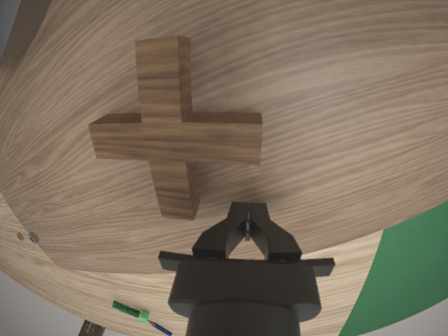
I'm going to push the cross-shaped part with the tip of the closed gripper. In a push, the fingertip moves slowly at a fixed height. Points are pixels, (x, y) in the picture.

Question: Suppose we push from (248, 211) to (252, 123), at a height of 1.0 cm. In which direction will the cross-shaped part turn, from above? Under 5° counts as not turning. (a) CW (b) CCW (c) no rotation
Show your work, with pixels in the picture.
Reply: In the picture, it goes mostly up.
The center of mass is at (170, 135).
The push's line passes right of the center of mass.
Pushing up, right of the center of mass, turns it counterclockwise.
Answer: b
